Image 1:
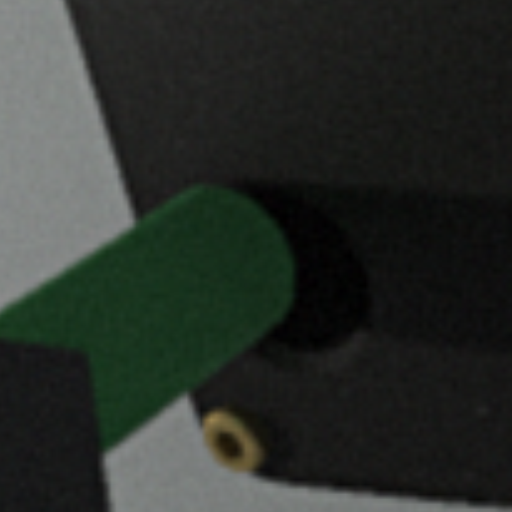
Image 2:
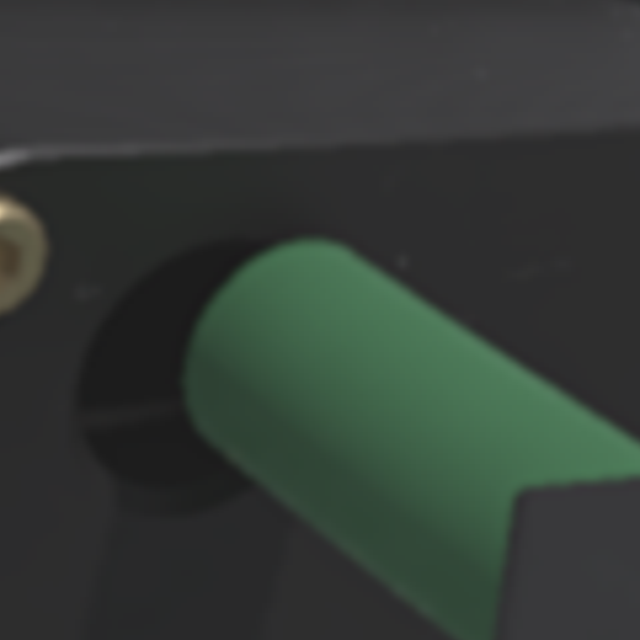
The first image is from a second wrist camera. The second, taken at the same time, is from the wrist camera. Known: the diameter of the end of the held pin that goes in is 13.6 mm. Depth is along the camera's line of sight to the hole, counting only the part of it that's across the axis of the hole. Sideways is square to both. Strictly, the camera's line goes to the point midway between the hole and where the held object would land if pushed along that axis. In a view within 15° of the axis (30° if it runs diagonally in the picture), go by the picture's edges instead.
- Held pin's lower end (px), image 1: (226, 260)
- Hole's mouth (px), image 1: (280, 280)
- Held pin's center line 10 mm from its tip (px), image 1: (152, 313)
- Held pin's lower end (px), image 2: (283, 349)
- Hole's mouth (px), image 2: (205, 381)
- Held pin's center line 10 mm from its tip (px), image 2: (391, 430)
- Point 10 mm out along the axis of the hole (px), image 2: (304, 464)
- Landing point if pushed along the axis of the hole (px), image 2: (259, 330)
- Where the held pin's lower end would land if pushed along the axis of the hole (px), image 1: (242, 246)
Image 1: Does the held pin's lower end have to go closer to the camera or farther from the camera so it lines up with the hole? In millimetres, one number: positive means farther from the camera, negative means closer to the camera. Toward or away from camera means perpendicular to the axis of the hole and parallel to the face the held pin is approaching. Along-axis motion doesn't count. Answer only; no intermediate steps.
-0.9
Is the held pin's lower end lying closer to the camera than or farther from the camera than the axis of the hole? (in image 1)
Farther
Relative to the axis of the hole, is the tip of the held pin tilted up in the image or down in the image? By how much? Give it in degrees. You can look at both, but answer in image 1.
2 deg down
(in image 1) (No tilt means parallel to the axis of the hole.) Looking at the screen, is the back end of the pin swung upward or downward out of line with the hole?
upward
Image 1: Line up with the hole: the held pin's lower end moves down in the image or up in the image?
Down
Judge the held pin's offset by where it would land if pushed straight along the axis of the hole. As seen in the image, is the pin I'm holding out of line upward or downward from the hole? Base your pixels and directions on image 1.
upward
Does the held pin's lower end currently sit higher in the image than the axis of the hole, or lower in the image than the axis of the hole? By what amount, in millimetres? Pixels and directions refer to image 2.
4.3 mm higher
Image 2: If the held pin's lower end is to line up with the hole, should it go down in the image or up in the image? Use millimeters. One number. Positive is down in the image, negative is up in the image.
4.3
